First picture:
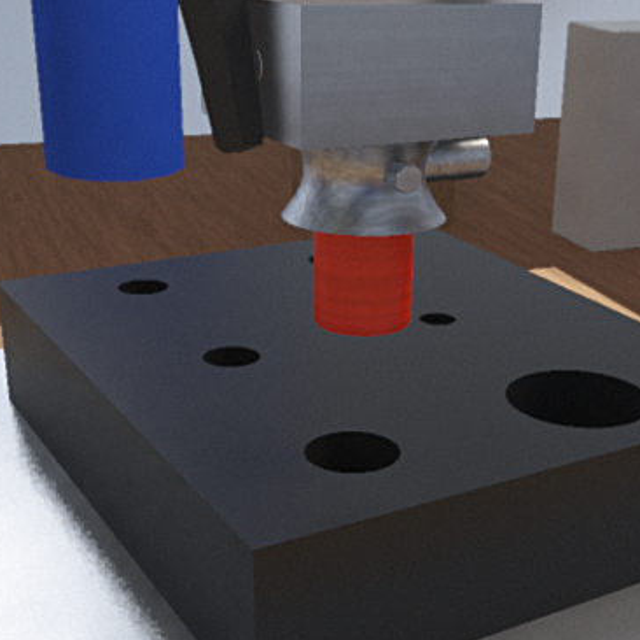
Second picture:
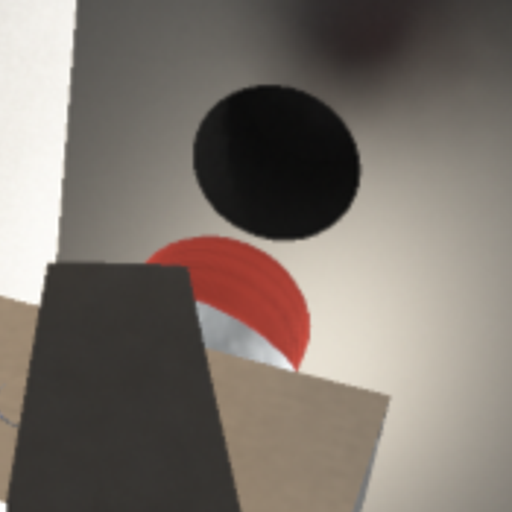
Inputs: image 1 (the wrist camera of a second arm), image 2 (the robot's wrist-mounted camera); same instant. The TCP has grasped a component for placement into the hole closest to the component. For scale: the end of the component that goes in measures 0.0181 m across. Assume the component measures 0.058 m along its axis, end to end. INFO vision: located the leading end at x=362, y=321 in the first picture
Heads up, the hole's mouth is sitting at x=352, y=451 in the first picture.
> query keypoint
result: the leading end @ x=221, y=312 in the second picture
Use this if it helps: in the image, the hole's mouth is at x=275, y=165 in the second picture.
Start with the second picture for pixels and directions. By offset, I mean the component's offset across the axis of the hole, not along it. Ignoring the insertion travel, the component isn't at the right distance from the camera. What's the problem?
It's too far from the camera.
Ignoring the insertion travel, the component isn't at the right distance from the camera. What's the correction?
Bring it closer to the camera.
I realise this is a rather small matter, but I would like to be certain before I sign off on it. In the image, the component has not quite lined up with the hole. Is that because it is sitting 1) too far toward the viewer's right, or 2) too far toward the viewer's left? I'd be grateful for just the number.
1
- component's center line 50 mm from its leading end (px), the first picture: x=366, y=44
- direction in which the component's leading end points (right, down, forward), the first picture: [-0.04, 0.93, 0.37]
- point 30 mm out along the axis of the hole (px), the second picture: x=192, y=306
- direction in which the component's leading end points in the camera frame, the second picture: [0.37, -0.60, 0.71]
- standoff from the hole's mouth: 25.5 mm
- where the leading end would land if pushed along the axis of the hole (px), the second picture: x=288, y=192
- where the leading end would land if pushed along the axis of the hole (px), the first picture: x=360, y=444
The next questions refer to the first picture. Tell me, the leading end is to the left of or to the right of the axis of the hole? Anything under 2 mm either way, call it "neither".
neither
